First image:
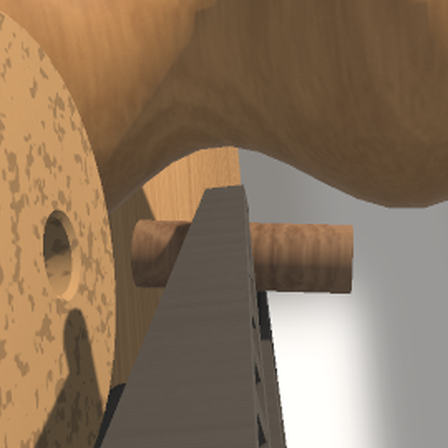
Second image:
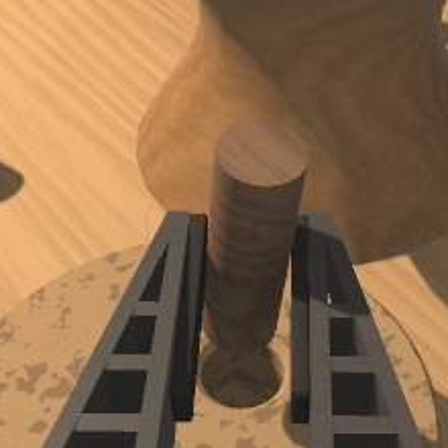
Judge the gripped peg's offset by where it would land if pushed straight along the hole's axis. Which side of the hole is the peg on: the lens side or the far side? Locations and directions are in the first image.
the lens side
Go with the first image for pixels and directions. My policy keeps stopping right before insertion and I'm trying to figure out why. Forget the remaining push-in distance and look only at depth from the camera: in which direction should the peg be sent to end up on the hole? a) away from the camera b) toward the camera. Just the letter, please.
a
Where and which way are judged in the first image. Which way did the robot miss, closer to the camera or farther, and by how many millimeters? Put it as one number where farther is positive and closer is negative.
-1.0 mm
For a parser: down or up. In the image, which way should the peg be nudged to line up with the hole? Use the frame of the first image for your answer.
up
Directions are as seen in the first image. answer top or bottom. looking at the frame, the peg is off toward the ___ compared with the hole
bottom
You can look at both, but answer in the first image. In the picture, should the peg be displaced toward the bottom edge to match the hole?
No
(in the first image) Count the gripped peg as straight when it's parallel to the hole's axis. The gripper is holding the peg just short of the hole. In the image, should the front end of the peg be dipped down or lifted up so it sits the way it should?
down
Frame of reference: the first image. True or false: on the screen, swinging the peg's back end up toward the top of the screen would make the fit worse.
False
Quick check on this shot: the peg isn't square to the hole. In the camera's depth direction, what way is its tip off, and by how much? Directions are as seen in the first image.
Toward the camera, 2°
